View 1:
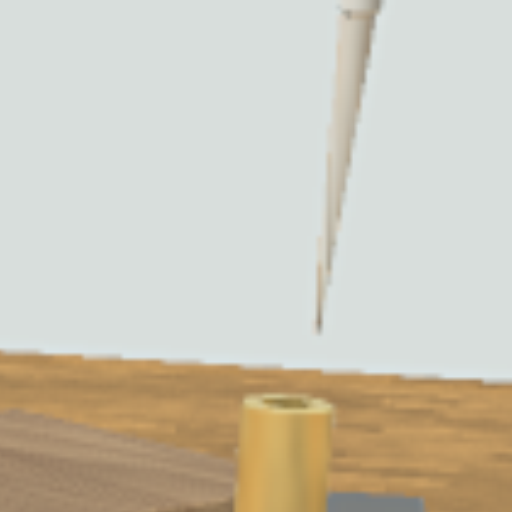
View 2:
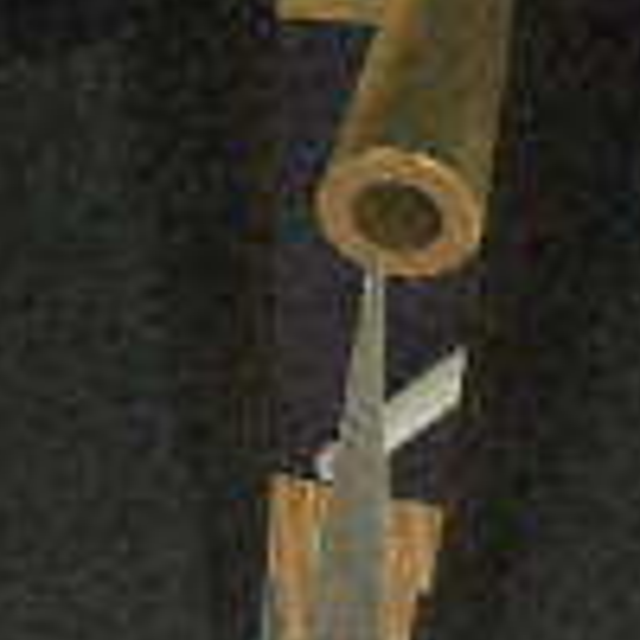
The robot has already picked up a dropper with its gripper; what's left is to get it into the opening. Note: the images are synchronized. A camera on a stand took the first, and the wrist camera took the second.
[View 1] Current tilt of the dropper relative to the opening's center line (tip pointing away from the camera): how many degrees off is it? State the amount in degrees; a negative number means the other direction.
+7

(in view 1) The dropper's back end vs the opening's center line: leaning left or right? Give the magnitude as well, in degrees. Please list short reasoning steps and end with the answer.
Tip at (315, 334)
50 mm back along its center line: (355, 33)
If it were straight, that would be at (337, 26)
The difference has a component of 19.1 px right
At about 6.35 px/mm, that's 19.1 / 6.35 = 3.0 mm
Its back end leans asin(3.0 / 50) = 3° that way, so its tip points left
=> right, 3 degrees

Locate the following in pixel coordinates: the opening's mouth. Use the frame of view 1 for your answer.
(287, 403)

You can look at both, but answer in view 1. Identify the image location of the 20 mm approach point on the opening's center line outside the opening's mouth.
(295, 282)

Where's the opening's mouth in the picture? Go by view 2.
(397, 217)

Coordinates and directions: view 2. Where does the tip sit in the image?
(376, 252)

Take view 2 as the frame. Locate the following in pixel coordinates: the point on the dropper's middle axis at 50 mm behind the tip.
(346, 621)

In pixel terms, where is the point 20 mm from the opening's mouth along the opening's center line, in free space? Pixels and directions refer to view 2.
(360, 338)

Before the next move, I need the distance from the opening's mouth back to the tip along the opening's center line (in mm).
11.6 mm

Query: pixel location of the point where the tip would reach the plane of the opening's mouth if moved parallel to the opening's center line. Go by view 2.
(397, 186)

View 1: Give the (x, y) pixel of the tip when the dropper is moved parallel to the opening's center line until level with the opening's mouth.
(310, 404)
